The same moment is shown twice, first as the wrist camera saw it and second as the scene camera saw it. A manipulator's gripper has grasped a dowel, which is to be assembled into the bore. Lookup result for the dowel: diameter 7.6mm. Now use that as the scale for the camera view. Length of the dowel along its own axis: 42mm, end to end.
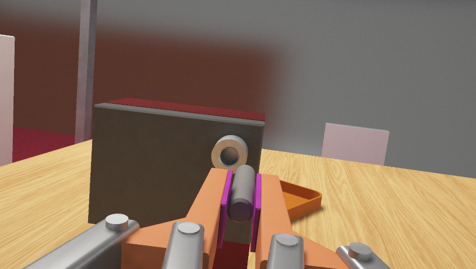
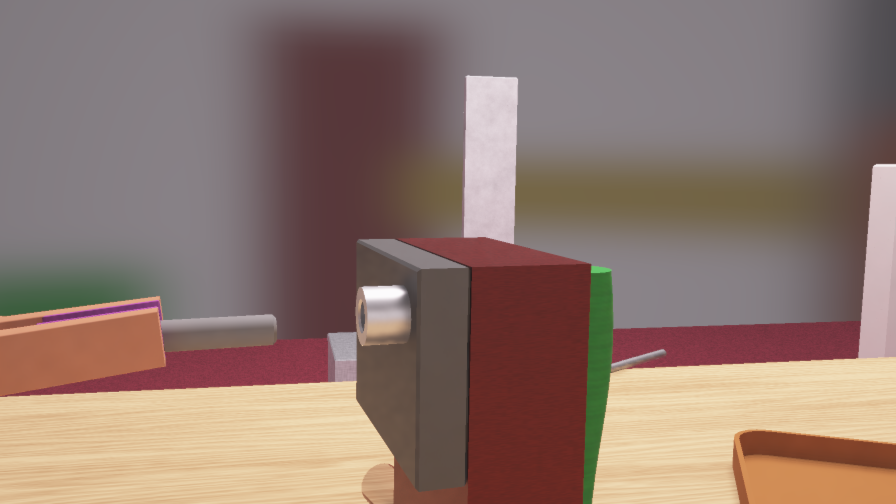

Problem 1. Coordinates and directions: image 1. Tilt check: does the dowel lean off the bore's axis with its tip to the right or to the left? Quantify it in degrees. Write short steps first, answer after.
Tip at [245, 173]
30 mm back along its center line: [241, 198]
If it were straight, that would be at [240, 197]
The difference has a component of 1.3 px to the right
At about 3.21 px/mm, that's 1.3 / 3.21 = 0.4 mm
Its tail end leans asin(0.4 / 30) = 1° that way, so its tip points to the left
=> Left, 1°

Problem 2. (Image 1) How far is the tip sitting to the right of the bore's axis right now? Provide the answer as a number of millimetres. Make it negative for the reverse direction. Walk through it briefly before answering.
Tip at [245, 173], bore at [229, 156]
Gap along the axis ≈ 23.4 mm
Pushed straight in, it lands at [247, 160]
Its miss has a component of 18.9 px to the right
Scale that way ≈ 2.27 px/mm
Offset = 18.9 / 2.27 = 8.3 mm
=> 8.3

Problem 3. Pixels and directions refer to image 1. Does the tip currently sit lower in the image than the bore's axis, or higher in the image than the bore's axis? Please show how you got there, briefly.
Tip at [245, 173], bore at [229, 156]
Gap along the axis ≈ 23.4 mm
Pushed straight in, it lands at [247, 160]
Its miss has a component of 3.4 px toward the bottom of the picture
Scale that way ≈ 2.22 px/mm
Offset = 3.4 / 2.22 = 1.5 mm
=> Lower
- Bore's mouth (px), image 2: [361, 316]
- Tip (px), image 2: [275, 329]
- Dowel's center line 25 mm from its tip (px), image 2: [168, 335]
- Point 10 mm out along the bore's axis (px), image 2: [324, 318]
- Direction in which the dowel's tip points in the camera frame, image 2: [0.95, -0.03, 0.32]
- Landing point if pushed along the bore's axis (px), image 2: [367, 324]

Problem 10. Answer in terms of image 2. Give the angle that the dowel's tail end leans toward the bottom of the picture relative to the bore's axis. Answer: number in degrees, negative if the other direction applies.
1
